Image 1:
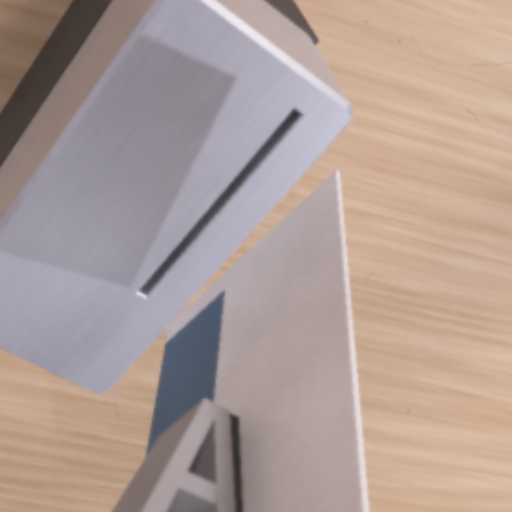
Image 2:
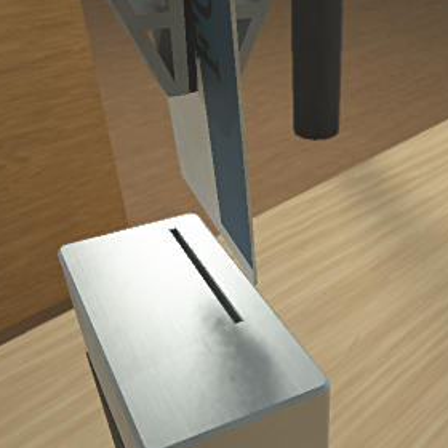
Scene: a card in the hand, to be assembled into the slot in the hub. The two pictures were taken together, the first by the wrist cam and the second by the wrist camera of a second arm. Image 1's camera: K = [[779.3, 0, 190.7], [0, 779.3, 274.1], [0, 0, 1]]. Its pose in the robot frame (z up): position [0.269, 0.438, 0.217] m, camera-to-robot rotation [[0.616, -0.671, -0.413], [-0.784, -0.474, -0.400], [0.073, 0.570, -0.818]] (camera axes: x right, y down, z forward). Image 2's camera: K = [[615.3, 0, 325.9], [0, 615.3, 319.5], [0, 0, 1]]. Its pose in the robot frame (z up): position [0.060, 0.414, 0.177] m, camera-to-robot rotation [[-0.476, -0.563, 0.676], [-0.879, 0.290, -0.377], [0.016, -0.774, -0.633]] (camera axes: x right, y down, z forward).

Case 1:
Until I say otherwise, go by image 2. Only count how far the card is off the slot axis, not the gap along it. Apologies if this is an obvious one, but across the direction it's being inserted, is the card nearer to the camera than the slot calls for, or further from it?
further
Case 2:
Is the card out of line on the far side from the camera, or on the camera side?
On the far side from the camera, 2.4 mm.
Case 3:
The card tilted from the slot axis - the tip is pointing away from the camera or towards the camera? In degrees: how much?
11° away
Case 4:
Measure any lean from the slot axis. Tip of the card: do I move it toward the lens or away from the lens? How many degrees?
Toward the lens, 11°
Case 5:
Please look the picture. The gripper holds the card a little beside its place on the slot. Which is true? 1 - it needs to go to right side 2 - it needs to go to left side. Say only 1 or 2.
2
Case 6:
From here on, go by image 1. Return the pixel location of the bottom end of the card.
(246, 255)
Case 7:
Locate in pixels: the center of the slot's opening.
(214, 209)
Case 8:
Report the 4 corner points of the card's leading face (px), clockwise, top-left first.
(172, 321), (330, 174), (334, 176), (175, 323)
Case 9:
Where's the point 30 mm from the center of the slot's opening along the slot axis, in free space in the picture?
(230, 290)
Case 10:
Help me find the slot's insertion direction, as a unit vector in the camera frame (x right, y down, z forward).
[-0.07, -0.57, 0.82]
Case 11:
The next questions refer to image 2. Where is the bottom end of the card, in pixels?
(216, 225)
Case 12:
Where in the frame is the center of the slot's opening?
(202, 270)
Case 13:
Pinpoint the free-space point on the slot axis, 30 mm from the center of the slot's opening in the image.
(190, 179)
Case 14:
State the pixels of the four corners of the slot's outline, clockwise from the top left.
(169, 229), (175, 228), (242, 319), (235, 322)
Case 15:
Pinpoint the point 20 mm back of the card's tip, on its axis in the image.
(208, 169)
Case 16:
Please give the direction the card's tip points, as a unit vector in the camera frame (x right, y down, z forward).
[-0.03, 0.64, 0.77]
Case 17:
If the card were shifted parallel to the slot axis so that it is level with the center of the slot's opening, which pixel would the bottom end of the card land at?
(220, 264)
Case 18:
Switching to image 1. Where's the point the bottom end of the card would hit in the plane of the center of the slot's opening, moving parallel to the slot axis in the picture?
(238, 221)
